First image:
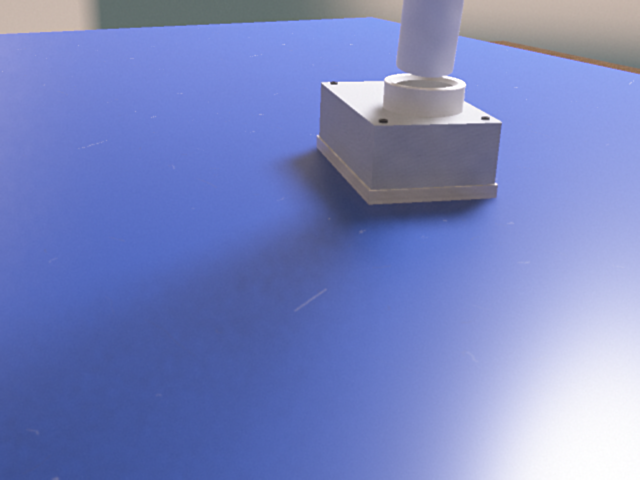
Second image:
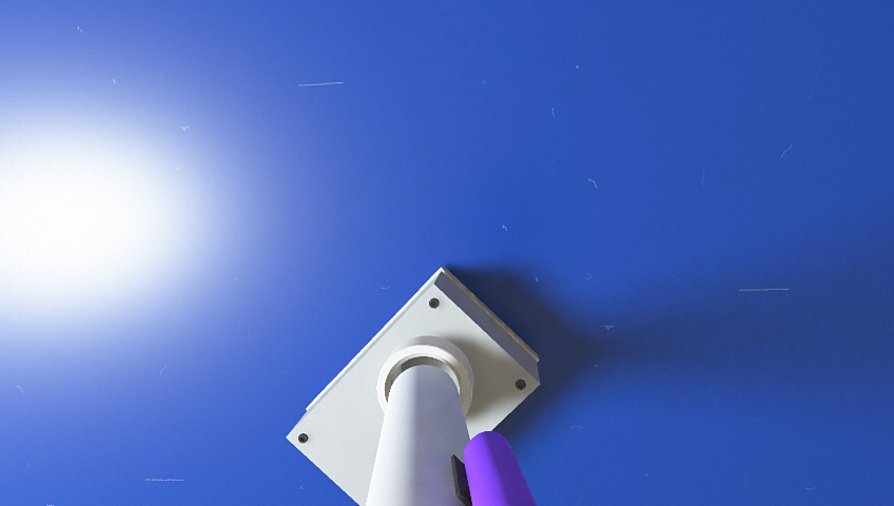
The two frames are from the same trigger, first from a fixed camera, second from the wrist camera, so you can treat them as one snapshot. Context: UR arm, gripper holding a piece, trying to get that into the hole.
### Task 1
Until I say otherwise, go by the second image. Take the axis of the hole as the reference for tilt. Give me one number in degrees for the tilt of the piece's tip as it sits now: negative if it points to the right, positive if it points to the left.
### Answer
+5°

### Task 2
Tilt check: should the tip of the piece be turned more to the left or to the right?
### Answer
right

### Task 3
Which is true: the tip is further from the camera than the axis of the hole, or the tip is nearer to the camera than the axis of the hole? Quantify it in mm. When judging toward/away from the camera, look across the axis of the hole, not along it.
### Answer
0 mm

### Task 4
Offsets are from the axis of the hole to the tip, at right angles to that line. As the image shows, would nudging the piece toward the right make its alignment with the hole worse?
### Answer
Yes

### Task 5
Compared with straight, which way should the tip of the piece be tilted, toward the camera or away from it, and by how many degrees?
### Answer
Toward the camera, 10°

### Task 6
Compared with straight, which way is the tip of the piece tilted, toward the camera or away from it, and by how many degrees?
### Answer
Away from the camera, 10°
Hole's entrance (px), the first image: (424, 81)
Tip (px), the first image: (424, 66)
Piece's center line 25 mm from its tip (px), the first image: (432, 12)
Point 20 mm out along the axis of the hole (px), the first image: (428, 36)
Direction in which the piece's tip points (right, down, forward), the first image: [-0.07, 0.83, 0.55]
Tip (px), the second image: (424, 399)
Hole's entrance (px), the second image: (424, 391)
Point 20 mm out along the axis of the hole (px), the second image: (416, 414)
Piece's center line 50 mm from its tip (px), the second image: (425, 449)
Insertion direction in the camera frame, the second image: [0.10, -0.15, 0.98]
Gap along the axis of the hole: 7 mm
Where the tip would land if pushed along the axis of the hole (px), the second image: (426, 392)
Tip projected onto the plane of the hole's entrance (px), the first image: (423, 81)

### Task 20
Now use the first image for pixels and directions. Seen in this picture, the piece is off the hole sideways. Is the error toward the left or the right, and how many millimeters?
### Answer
Toward the left, 1 mm
